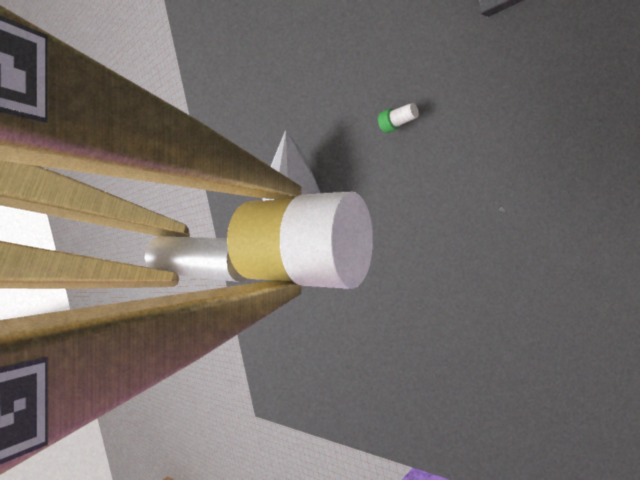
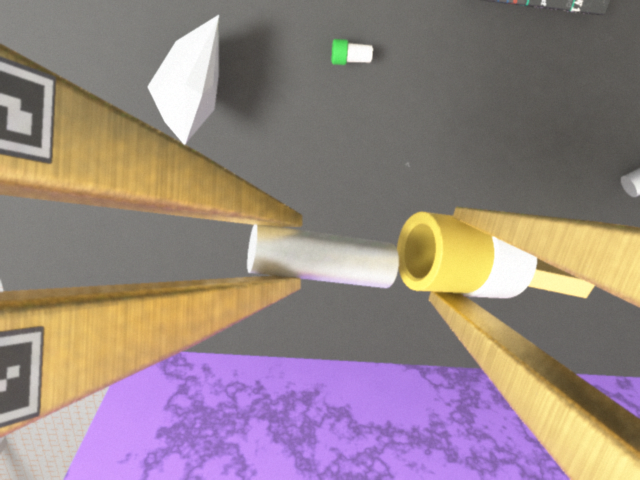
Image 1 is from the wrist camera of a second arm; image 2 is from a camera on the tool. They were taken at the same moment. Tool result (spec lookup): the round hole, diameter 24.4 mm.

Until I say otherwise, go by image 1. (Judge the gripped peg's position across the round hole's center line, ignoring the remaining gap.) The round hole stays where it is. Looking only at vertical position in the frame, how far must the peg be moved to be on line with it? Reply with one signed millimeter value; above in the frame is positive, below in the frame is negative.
+9 mm
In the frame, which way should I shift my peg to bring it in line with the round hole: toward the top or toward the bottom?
top
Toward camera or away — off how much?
5 mm away from the camera.
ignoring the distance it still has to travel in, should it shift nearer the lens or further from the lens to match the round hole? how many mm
nearer the lens, 5 mm
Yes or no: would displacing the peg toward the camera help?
Yes
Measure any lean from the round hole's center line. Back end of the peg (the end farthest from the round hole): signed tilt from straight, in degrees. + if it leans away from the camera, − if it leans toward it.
5°
